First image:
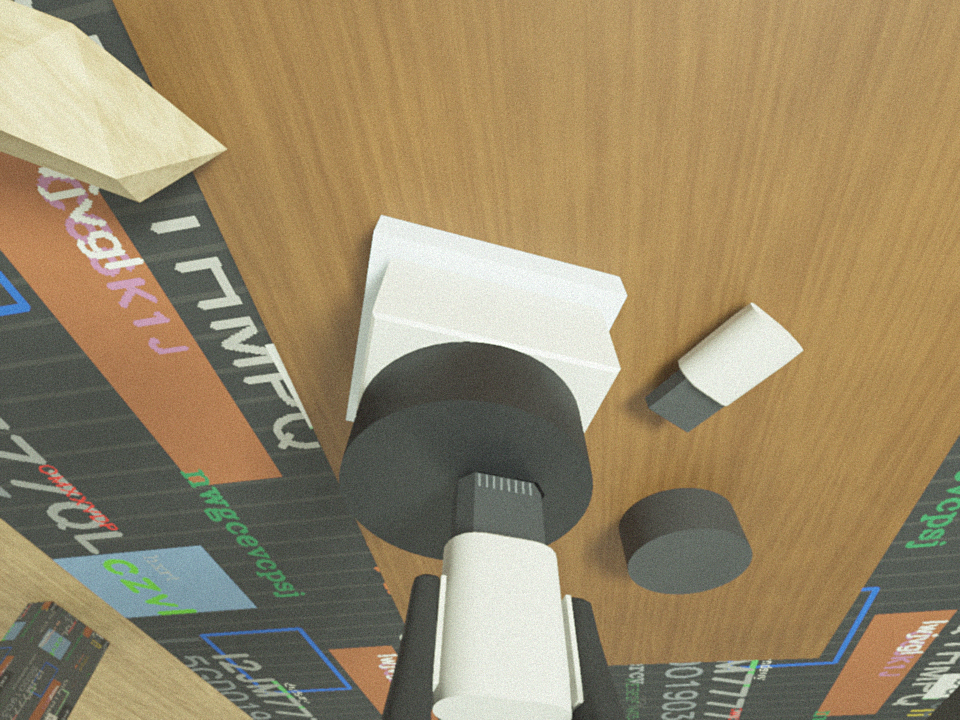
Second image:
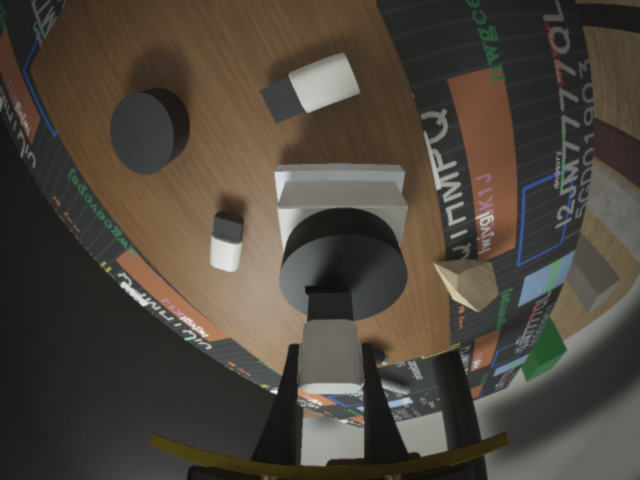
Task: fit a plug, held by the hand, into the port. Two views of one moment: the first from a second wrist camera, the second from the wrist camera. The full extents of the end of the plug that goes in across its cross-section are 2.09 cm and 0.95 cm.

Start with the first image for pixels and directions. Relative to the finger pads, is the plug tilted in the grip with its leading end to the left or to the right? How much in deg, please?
0°
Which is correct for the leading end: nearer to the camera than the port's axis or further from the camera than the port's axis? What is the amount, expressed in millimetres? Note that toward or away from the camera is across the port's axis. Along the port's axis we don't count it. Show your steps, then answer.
The first image: leading end at (499,489), port at (502,489)
The second image: leading end at (330,298), port at (326,292)
Let g be the gap along the axis, d the offset away from the first image's camera, and s the offset to the right in the first image
s ≈ -0.9 mm
In the first image it looks -0.2 mm out along the axis: 0.79 g + 0.61 d = -0.2
In the second image it looks 3.2 mm out along the axis: 0.76 g - 0.62 d + 0.19 s = 3.2
Solving: g = 2.0 mm, d = -3.0 mm
Answer: 3.0 mm nearer
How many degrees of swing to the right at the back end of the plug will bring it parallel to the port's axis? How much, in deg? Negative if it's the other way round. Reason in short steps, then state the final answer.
Leading end at (499,489)
30 mm back along its center line: (501,611)
If it were straight, that would be at (501,611)
The difference has a component of 0.0 px to the left
At about 5.04 px/mm, that's 0.0 / 5.04 = 0.0 mm
Its back end leans asin(0.0 / 30) = 0° that way
Answer: 0
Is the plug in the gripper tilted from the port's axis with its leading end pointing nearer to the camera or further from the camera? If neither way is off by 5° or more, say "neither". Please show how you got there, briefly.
If it were straight, the plug would be seen about 52° from end-on
It's seen about 52° from end-on
Its back end leans 52 - 52 = 0°
Answer: neither
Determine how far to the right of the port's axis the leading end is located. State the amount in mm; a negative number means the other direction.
-0.9
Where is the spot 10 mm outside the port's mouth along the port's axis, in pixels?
(503,524)
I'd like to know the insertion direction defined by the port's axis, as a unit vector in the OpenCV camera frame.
[0.02, -0.61, 0.79]
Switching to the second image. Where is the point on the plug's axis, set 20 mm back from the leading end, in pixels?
(330,332)
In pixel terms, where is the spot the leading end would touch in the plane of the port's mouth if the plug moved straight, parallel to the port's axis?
(329,295)
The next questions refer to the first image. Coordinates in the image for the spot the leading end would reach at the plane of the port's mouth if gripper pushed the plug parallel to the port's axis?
(499,482)
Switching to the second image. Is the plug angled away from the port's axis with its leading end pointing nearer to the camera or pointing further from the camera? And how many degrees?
0°
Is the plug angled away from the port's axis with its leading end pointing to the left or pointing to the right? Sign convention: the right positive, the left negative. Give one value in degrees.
0
